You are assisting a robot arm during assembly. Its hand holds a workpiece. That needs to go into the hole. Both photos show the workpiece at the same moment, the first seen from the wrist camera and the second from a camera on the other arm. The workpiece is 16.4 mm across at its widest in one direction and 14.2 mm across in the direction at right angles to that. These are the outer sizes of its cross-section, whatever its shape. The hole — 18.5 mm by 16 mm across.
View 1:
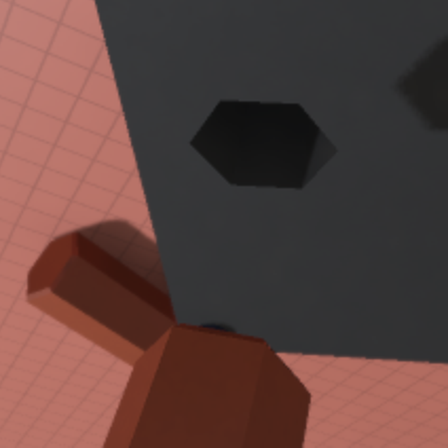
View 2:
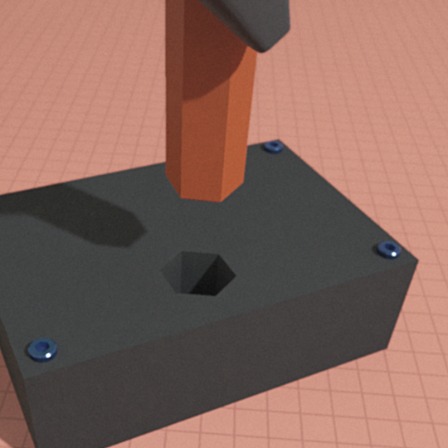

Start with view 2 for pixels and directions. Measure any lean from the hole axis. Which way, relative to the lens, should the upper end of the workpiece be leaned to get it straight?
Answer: Away from the lens
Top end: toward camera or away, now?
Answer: toward
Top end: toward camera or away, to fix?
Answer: away
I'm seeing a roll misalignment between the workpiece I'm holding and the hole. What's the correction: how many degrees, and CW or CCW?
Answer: 1.9° CCW
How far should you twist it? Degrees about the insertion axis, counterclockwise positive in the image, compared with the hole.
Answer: +1.9
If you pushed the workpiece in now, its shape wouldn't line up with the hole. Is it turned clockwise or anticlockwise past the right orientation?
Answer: It's turned clockwise past it.
